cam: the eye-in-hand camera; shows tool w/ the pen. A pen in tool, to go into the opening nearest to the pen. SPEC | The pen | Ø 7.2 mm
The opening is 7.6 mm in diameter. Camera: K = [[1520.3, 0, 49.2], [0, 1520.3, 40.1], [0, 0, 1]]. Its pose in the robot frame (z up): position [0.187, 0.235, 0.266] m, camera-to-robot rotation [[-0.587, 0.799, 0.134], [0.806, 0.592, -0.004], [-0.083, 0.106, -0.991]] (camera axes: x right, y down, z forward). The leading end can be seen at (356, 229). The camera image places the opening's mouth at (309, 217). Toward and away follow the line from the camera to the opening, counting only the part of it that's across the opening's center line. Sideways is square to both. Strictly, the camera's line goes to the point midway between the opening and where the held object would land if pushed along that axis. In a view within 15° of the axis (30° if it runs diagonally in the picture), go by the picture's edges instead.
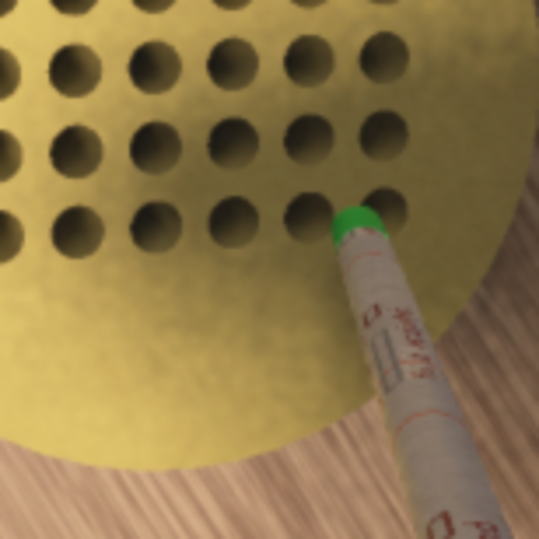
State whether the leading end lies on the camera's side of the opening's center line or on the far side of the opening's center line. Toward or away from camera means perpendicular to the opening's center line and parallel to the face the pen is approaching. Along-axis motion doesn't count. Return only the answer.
Far side
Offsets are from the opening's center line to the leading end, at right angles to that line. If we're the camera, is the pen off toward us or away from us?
away from us
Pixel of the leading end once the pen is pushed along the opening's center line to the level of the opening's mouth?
(332, 215)
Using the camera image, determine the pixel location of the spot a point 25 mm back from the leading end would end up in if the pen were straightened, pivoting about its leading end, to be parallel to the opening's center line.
(437, 274)
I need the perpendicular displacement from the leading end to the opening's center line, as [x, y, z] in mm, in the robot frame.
[2.1, -2.6, 1.0]
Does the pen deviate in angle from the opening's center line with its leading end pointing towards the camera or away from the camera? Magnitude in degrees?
14° away
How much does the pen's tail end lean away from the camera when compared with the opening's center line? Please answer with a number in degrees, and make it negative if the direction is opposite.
-14
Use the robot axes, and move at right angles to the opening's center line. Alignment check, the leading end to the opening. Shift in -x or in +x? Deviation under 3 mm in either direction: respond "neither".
neither
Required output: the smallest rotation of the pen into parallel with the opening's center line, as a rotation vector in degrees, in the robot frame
[-13, -12, 1]
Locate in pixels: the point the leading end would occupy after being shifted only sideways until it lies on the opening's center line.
(332, 231)
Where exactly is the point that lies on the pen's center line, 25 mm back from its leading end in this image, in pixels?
(375, 283)
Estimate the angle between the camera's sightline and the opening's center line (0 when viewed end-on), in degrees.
24
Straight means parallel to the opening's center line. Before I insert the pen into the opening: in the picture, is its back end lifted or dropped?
Dropped
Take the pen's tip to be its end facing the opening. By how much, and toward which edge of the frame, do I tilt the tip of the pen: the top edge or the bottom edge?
11° toward the bottom edge
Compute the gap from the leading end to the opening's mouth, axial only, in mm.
8.9
